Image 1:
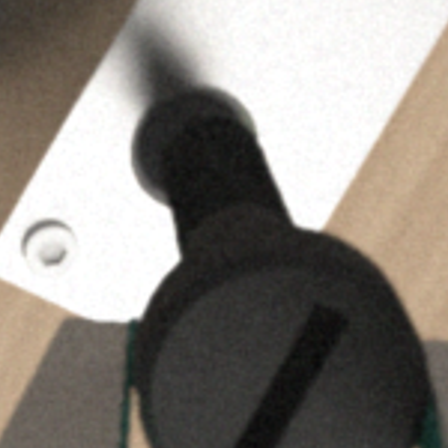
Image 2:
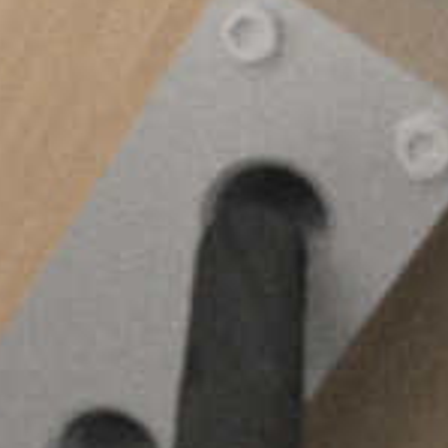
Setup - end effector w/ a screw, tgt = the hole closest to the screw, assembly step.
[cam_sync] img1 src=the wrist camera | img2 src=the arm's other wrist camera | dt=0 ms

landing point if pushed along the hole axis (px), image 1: (195, 141)
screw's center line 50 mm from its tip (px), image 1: (255, 301)
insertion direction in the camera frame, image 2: [0.34, -0.27, 0.90]
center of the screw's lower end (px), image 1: (213, 165)
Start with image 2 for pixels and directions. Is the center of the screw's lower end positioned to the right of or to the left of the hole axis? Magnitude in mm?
0 mm
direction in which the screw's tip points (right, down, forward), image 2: [0.16, -0.39, 0.91]
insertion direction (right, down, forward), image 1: [-0.16, -0.29, 0.94]
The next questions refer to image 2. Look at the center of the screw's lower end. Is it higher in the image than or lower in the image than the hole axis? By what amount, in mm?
lower, 1 mm
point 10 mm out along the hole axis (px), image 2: (248, 249)
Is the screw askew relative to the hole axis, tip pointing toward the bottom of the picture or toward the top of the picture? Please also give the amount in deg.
up, 6.6°
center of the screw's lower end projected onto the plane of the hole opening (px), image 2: (266, 232)
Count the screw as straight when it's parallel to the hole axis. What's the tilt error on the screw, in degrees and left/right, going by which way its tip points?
10.9° left
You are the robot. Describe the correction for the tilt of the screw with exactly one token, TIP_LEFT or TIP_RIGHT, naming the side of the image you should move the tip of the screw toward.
TIP_RIGHT
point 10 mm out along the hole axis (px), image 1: (217, 180)
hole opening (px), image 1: (194, 149)
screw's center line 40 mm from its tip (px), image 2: (238, 433)
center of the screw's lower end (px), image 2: (251, 252)
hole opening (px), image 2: (267, 223)
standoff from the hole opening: 8 mm
